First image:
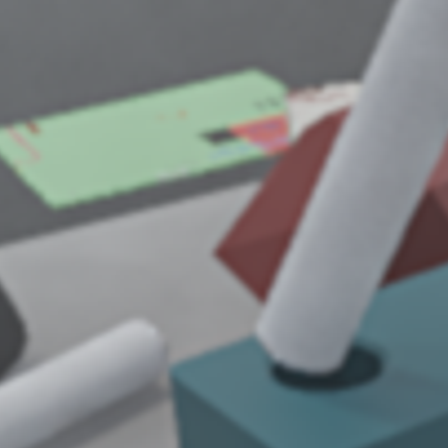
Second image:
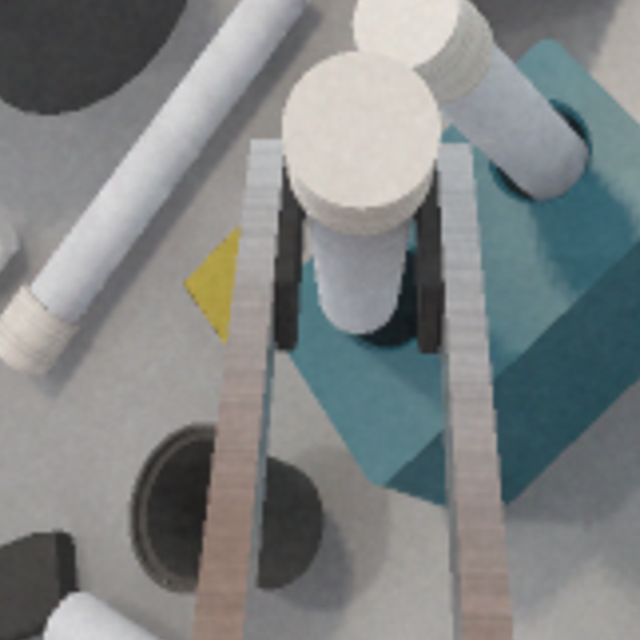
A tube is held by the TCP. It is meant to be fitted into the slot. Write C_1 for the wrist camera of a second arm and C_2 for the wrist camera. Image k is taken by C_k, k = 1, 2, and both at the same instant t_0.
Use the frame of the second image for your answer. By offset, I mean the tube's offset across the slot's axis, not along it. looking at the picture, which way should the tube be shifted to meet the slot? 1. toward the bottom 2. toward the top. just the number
2
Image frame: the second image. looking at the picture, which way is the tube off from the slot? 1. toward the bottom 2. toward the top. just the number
1
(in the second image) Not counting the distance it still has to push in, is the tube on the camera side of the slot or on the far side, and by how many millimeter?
On the far side, 3.6 mm.
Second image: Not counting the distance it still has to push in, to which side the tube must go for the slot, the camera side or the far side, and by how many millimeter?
To the camera side, 3.6 mm.
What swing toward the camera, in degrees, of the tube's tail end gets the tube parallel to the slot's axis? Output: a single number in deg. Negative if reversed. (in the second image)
-25
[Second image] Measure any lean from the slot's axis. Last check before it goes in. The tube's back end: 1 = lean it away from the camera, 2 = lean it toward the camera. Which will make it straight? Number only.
1
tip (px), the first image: (297, 346)
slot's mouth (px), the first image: (326, 362)
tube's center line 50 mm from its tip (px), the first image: (429, 56)
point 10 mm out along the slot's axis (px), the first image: (322, 302)
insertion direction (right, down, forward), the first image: [0.12, 0.92, 0.38]
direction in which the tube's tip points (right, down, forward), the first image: [-0.29, 0.80, 0.52]
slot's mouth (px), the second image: (387, 295)
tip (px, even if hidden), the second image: (358, 293)
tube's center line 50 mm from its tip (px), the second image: (359, 234)
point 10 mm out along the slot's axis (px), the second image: (362, 280)
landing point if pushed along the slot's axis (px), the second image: (365, 297)
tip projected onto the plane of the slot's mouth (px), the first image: (299, 363)
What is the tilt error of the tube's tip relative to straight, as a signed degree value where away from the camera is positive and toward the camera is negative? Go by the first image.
+9°
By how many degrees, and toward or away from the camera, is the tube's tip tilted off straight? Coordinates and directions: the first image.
9 degrees, away from the camera.
